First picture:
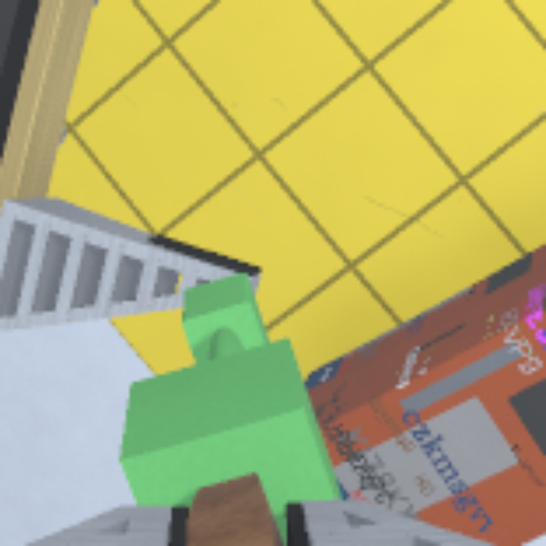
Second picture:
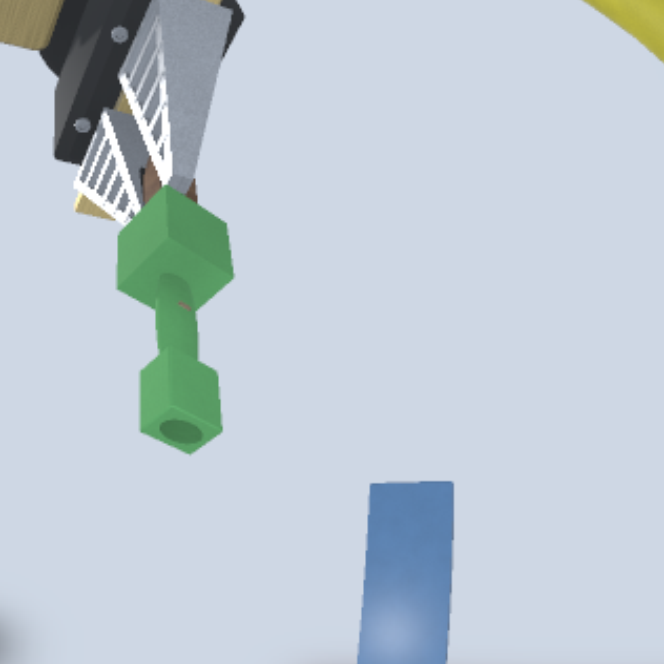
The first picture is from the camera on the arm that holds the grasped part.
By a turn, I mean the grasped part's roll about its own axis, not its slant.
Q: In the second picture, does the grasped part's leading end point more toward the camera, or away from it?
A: toward
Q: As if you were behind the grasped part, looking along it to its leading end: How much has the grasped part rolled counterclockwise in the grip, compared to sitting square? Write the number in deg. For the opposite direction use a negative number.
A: 16
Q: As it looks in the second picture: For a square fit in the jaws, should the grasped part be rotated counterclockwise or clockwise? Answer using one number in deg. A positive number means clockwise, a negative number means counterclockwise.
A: -16
